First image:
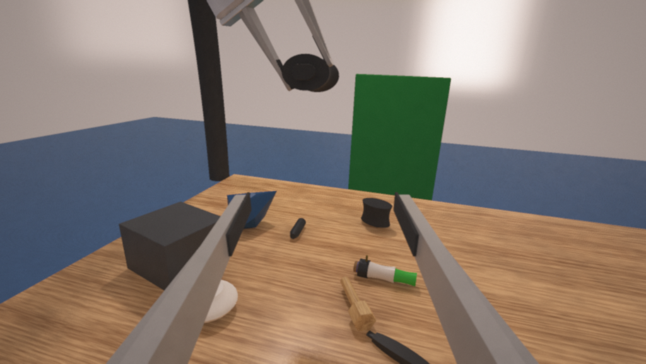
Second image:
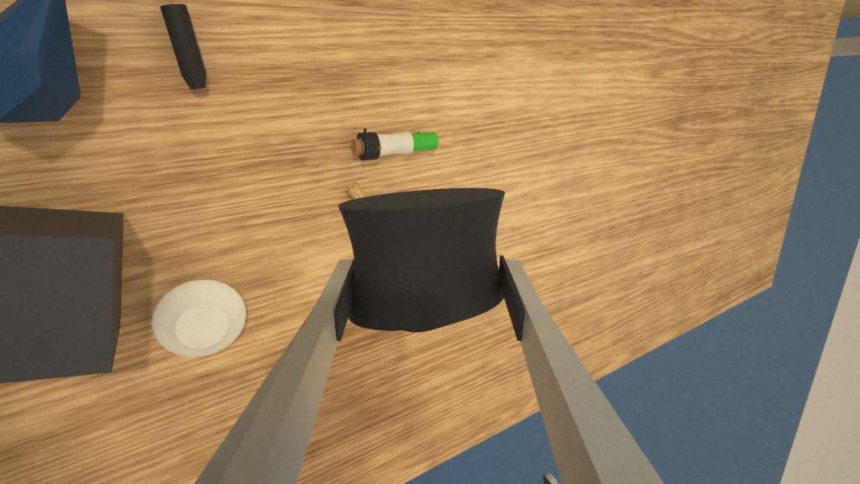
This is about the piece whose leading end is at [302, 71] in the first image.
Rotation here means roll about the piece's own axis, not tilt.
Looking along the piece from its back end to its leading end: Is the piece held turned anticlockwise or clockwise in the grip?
anticlockwise
